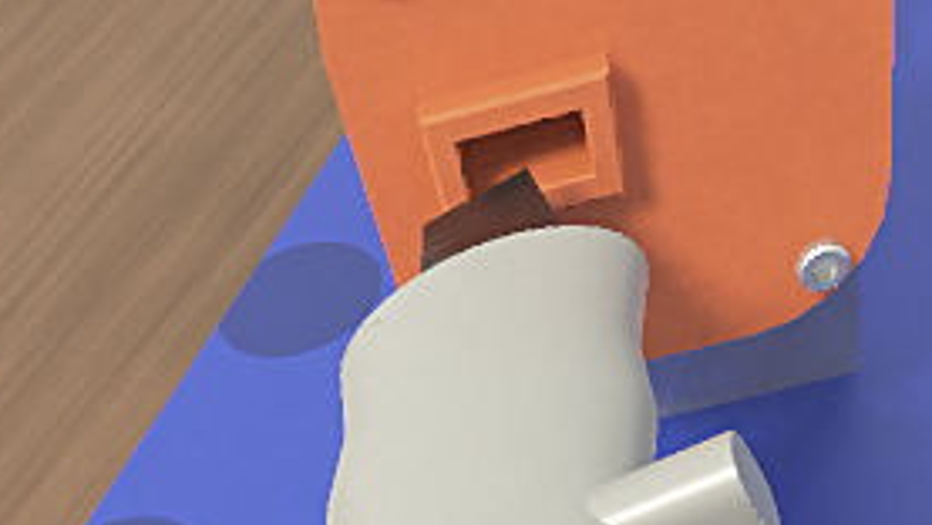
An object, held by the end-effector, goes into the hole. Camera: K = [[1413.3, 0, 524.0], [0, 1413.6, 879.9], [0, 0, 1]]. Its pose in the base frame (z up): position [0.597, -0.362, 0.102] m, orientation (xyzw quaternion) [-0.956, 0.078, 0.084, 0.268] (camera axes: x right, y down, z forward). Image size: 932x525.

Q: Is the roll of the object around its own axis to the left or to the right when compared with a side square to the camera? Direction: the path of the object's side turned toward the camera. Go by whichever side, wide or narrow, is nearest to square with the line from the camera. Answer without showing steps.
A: Left

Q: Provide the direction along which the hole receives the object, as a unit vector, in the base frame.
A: [0.00, 1.00, 0.00]

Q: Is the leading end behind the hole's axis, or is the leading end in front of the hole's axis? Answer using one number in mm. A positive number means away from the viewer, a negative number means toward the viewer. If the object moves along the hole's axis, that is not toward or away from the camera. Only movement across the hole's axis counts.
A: 2

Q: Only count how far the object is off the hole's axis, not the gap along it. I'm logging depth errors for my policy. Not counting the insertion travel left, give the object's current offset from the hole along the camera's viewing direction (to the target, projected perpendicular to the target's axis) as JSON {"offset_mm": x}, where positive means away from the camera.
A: {"offset_mm": 2}

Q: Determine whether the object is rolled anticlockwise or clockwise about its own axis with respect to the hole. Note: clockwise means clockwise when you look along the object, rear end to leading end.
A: Anticlockwise

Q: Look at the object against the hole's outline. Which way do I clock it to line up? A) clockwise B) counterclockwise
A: A

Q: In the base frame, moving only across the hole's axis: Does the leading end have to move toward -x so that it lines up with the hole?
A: No

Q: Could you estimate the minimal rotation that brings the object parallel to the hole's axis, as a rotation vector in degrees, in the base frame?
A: [0, 0, 6]

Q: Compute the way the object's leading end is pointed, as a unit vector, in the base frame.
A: [0.11, 0.99, 0.00]

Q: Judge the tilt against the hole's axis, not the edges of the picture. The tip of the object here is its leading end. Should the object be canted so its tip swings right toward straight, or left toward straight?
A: Left

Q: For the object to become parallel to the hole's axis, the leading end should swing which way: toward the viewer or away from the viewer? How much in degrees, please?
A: Away, 0.5°
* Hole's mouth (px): (526, 159)
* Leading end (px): (491, 219)
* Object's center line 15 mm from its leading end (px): (488, 356)
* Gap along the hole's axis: 3 mm
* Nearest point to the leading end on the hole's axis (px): (530, 180)
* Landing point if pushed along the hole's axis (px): (487, 198)
